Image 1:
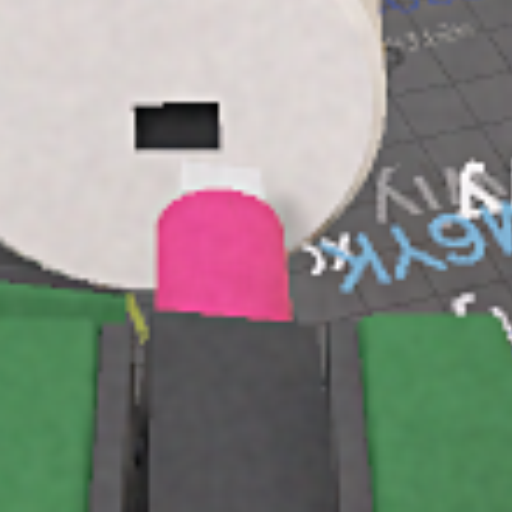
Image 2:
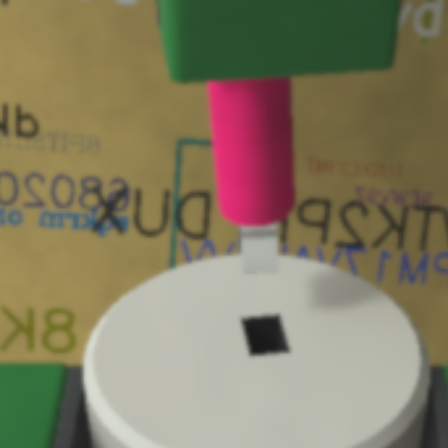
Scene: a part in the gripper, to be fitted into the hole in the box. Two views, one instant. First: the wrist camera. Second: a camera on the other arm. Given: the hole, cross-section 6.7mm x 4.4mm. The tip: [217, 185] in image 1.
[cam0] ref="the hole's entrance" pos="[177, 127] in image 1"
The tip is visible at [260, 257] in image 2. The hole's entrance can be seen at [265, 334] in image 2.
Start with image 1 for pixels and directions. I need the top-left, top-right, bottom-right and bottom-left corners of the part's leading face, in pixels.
[181, 159], [260, 168], [253, 210], [175, 202]

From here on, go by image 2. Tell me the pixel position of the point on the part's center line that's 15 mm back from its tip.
[252, 130]

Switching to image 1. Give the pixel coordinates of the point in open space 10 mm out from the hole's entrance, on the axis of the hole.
[173, 200]

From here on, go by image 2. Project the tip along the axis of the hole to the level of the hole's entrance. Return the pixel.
[260, 316]

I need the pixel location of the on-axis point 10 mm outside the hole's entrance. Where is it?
[265, 260]

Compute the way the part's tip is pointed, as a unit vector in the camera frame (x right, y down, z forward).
[0.06, 0.74, 0.67]

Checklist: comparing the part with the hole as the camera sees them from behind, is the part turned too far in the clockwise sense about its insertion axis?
Yes

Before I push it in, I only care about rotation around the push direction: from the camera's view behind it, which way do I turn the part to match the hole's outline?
Counterclockwise

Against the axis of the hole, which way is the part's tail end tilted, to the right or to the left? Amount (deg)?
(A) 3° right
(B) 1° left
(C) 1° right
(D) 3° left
D

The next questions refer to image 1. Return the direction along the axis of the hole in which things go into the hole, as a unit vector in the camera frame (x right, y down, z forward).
[0.03, -0.67, 0.74]

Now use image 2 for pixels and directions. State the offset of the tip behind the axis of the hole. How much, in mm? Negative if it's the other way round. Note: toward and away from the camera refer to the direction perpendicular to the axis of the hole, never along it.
3.3

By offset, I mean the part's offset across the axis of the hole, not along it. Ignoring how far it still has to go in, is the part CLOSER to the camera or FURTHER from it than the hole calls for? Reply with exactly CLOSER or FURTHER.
FURTHER

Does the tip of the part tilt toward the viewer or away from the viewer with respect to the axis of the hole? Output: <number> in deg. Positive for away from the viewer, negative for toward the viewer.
-2

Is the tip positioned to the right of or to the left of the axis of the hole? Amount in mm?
Left, 0.5 mm

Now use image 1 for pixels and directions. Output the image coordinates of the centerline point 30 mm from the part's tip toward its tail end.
[227, 430]

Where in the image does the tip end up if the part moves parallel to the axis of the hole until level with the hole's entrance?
[219, 127]
